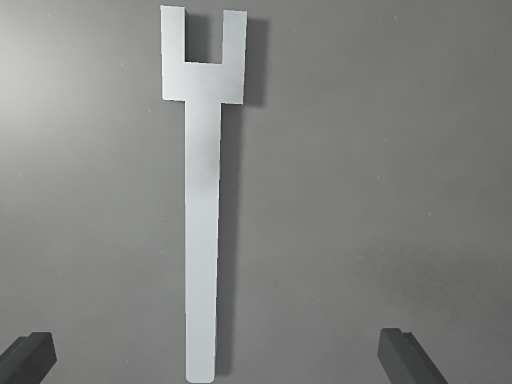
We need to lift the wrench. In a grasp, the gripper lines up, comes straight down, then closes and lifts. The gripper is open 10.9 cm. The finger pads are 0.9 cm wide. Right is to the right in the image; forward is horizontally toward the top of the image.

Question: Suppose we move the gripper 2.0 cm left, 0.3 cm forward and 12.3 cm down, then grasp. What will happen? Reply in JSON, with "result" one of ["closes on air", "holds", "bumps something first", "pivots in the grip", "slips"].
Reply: {"result": "closes on air"}

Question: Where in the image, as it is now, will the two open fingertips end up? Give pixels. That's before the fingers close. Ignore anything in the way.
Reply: (131, 215) and (282, 214)

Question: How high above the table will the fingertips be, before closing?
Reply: 2.0 cm

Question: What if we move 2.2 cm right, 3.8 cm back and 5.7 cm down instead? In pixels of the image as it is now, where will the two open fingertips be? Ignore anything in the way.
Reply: (171, 324) and (368, 322)

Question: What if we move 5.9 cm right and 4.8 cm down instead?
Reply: (237, 270) and (456, 269)

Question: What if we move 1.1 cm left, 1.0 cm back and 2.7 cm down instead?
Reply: (71, 319) and (325, 317)

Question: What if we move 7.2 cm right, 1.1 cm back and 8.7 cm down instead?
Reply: (259, 254) and (431, 253)
